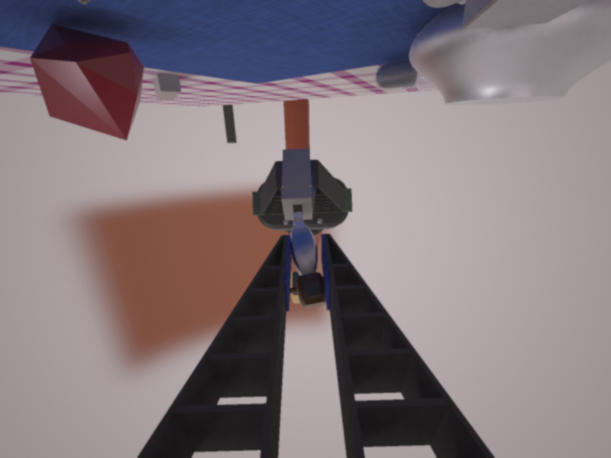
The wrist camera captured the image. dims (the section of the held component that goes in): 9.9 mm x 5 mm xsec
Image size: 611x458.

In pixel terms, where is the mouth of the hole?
(297, 210)
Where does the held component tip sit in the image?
(297, 216)
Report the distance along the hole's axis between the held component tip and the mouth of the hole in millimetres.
3.3 mm
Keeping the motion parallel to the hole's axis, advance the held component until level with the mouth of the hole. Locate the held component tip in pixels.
(297, 211)
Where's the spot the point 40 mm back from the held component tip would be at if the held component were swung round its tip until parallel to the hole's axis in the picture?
(297, 289)
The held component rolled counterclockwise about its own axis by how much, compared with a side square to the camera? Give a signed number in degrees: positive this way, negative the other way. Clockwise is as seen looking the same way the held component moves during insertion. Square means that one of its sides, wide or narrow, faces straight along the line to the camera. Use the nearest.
-3
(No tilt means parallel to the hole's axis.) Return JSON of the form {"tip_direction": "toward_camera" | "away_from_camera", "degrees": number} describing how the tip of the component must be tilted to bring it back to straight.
{"tip_direction": "away_from_camera", "degrees": 6}
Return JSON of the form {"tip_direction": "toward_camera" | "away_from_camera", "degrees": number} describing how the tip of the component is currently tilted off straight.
{"tip_direction": "toward_camera", "degrees": 6}
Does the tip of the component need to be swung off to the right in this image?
Yes.
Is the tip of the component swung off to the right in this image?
No.
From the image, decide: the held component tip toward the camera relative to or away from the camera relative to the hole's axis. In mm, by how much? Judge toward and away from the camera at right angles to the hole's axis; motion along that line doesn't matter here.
Away, 1.2 mm
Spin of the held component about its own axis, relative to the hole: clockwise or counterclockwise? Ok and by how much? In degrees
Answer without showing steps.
Clockwise, 1 degree
